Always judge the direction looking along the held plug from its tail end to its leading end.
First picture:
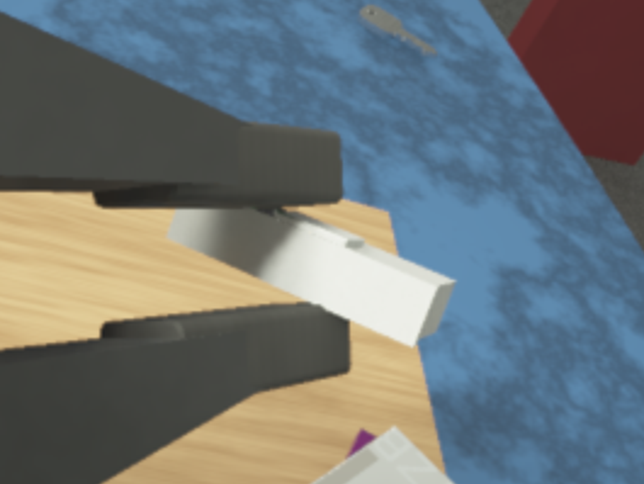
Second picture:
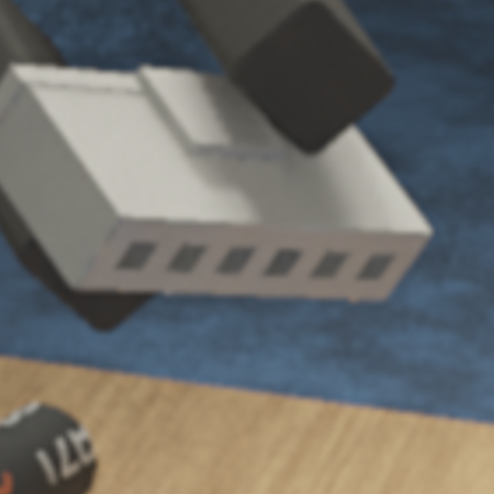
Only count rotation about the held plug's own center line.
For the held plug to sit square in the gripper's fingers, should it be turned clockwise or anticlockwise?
anticlockwise

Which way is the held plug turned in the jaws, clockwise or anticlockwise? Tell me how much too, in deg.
clockwise, 25°
